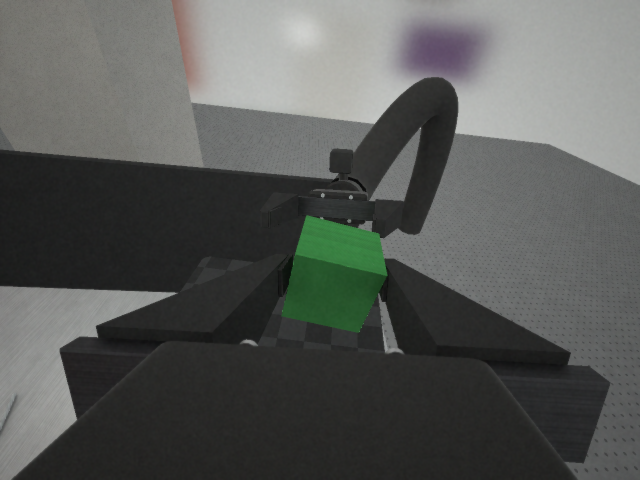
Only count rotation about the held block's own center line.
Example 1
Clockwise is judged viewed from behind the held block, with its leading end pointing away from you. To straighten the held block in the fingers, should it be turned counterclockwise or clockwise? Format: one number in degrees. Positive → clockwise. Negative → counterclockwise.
-14
